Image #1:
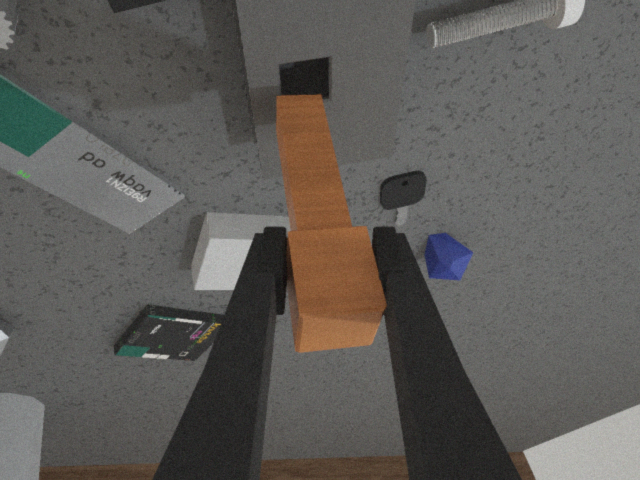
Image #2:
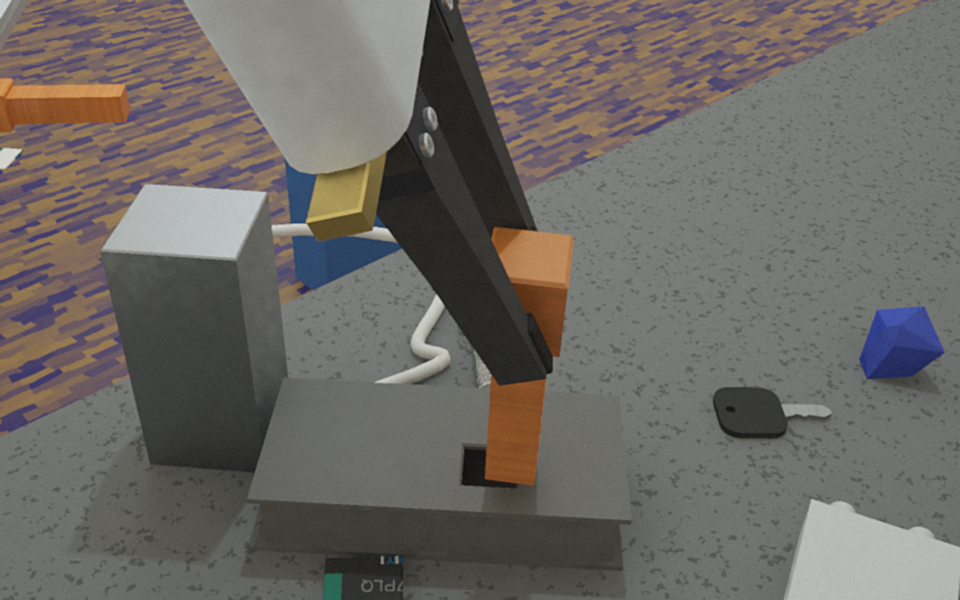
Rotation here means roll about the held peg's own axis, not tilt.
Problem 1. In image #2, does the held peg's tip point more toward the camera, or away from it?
away
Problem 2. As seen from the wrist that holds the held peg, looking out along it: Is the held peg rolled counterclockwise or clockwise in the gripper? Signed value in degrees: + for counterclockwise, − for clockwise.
-5
